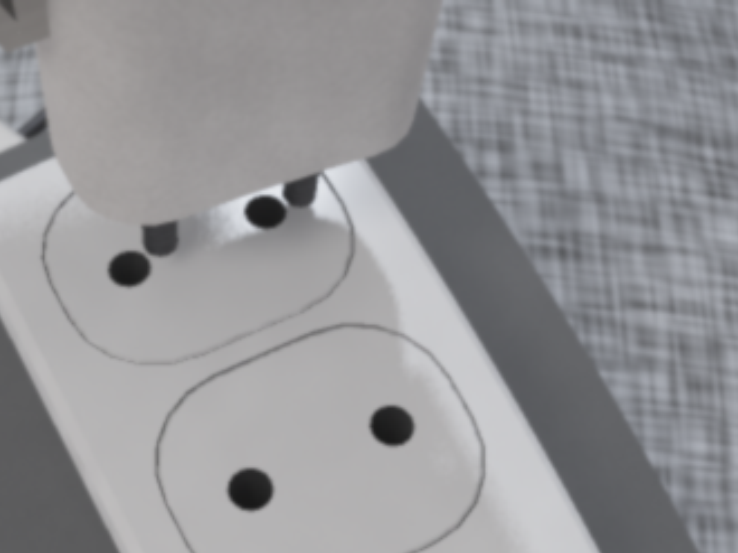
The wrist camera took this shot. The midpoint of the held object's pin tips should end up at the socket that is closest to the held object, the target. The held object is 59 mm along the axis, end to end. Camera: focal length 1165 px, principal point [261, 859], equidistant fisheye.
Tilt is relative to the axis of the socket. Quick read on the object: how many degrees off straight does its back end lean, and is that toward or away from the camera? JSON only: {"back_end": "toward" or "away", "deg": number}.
{"back_end": "away", "deg": 5}

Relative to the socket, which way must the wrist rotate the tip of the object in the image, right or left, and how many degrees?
Right, 2 degrees

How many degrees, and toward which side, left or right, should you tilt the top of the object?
2 degrees, left

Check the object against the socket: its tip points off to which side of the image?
Left

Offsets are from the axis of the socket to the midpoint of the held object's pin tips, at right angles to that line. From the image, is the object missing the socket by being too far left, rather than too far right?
No

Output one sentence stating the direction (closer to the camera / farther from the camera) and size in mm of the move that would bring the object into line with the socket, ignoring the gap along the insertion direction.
Move it 1.2 mm closer to the camera.

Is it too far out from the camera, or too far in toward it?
Too far out from the camera, 1.2 mm.

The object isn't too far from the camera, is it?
Yes, it is.
